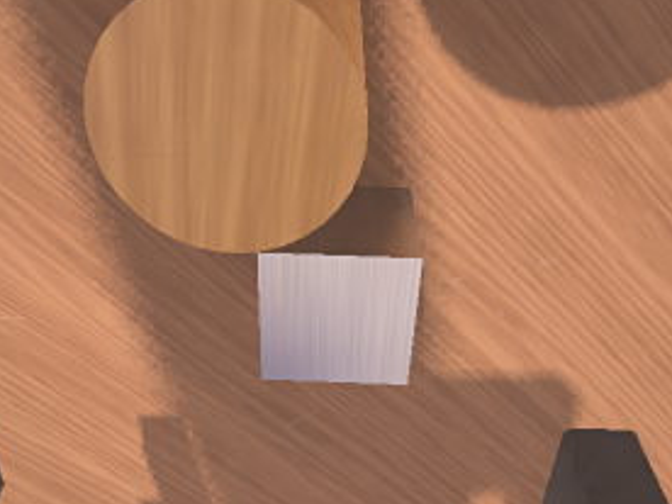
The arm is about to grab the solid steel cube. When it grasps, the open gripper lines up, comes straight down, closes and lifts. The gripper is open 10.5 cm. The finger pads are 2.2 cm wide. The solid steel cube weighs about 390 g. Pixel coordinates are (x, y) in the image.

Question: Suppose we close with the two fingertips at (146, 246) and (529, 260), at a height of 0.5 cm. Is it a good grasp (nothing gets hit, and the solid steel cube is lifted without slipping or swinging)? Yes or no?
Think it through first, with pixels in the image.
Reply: Way in: clear.
The fingers overlap it by 3.2 cm from their tips.
Width at the pads: 3.6 cm
Once gripped, the pads press on it head-on.
Weight: about 390 g
Center of mass: (338, 281), 0.1 cm horizontally from the middle of where it's gripped
The pads can hold that.
Answer: Yes
